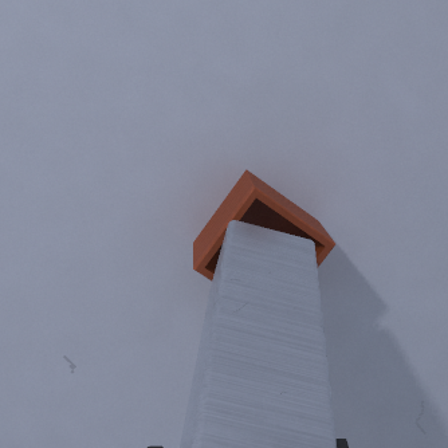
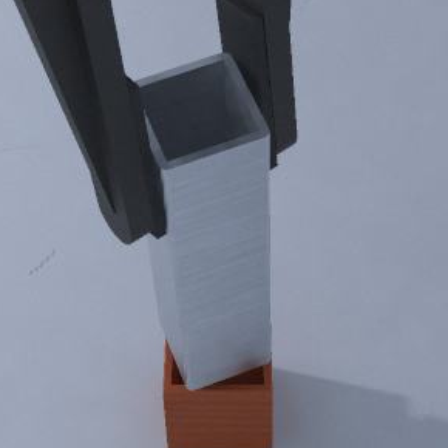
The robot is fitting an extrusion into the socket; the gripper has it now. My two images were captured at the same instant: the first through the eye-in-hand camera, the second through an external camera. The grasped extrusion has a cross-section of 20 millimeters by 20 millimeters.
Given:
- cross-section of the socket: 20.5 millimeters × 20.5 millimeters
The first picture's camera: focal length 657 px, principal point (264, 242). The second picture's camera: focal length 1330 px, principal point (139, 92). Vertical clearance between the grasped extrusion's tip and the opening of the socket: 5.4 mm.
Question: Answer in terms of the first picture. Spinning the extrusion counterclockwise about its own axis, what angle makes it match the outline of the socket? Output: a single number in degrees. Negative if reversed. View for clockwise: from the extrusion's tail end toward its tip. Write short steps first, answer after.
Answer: Across its tip, its midline runs from (218, 257) to (303, 279)
Matched to the socket, that would run from (225, 244) to (296, 291)
So it's rolled about 21° counterclockwise
Final answer: -21

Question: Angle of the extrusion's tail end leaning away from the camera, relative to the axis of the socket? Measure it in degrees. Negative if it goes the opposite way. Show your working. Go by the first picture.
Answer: Tip at (261, 268)
50 mm back along its center line: (253, 415)
If it were straight, that would be at (294, 370)
The difference has a component of 32.6 px farther from the camera
At about 5.65 px/mm, that's 32.6 / 5.65 = 5.8 mm
Its tail end leans asin(5.8 / 50) = 7° that way, so its tip points closer to the camera
Final answer: 7

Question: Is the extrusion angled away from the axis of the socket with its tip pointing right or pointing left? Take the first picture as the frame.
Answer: right

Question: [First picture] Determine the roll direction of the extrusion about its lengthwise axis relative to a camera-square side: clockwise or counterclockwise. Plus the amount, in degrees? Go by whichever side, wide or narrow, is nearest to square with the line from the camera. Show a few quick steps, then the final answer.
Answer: Across its tip, its midline runs from (218, 257) to (303, 279)
Square to the camera, that would run from (217, 266) to (305, 270)
So it's rolled about 13° clockwise
Final answer: 13° clockwise

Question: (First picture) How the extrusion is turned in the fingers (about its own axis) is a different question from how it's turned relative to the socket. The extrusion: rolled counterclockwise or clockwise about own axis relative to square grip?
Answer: clockwise

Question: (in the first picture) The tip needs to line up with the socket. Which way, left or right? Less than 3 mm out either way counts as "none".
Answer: none

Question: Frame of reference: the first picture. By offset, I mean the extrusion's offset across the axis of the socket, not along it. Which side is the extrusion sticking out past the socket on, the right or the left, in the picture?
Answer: left
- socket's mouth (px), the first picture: (265, 257)
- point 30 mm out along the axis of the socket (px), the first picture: (282, 304)
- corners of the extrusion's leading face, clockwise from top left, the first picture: (229, 218), (316, 241), (291, 314), (208, 294)
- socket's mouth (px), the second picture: (217, 347)
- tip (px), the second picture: (214, 338)
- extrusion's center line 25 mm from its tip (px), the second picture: (209, 283)
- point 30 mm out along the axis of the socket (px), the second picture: (213, 258)
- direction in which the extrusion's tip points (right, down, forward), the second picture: [0.08, 0.61, 0.79]
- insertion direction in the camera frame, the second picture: [0.07, 0.76, 0.65]
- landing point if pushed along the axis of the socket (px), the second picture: (214, 353)
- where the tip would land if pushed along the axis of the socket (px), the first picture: (259, 261)
